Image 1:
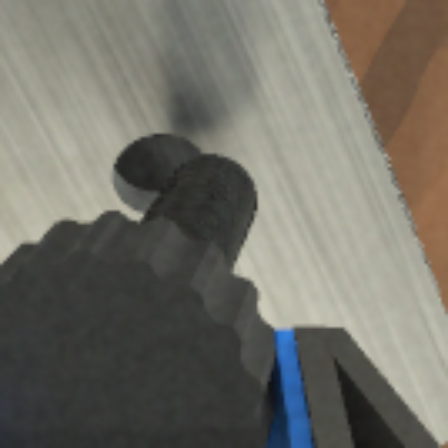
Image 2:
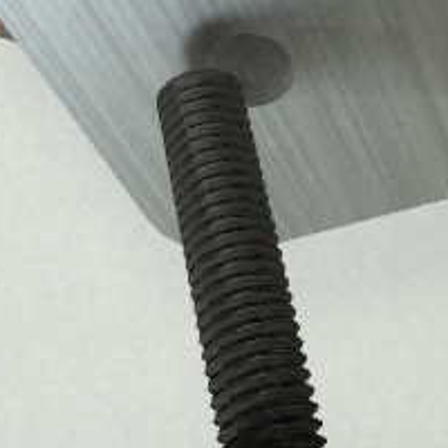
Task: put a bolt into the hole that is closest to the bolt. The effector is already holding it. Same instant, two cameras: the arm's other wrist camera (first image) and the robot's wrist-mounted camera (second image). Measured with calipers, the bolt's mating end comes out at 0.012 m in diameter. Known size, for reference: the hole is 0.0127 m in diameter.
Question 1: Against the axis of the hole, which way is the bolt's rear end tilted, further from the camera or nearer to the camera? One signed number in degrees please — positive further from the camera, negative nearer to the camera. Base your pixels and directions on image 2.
15
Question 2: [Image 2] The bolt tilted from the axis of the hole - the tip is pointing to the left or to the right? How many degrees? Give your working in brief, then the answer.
Tip at [199, 93]
30 mm back along its center line: [241, 298]
If it were straight, that would be at [173, 264]
The difference has a component of 72.0 px to the right
At about 8.78 px/mm, that's 72.0 / 8.78 = 8.2 mm
Its rear end leans asin(8.2 / 30) = 16° that way, so its tip points to the left
Final answer: Left, 16°
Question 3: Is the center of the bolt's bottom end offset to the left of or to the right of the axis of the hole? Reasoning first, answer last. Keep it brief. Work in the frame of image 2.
Tip at [199, 93], hole at [248, 71]
Gap along the axis ≈ 5.2 mm
Pushed straight in, it lands at [202, 69]
Its miss has a component of 46.0 px to the left
Scale that way ≈ 7.31 px/mm
Offset = 46.0 / 7.31 = 6.3 mm
Final answer: Left
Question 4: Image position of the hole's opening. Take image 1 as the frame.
[160, 175]
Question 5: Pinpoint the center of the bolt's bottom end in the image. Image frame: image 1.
[212, 197]
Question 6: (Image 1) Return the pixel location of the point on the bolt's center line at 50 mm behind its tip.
[132, 346]
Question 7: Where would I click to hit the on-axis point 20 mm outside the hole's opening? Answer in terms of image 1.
[170, 265]
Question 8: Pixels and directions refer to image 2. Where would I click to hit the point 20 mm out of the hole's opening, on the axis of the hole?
[239, 171]
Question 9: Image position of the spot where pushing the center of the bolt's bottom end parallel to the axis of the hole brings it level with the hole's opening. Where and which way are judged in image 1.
[209, 175]
